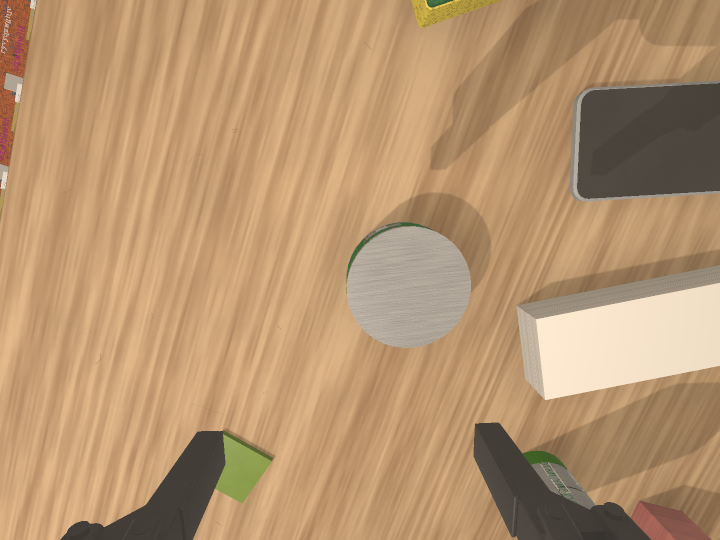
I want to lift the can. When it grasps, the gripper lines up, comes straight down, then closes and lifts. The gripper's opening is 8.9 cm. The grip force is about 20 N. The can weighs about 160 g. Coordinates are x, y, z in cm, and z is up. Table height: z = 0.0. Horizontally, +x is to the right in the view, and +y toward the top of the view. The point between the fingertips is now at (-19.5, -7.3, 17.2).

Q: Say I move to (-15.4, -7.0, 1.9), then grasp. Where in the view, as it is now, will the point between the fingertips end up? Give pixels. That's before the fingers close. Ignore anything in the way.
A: (405, 308)

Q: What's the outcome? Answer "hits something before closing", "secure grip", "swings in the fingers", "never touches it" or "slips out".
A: secure grip

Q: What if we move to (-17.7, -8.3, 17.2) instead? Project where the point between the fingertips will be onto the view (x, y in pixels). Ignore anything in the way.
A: (400, 467)

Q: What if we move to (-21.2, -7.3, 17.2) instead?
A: (304, 444)
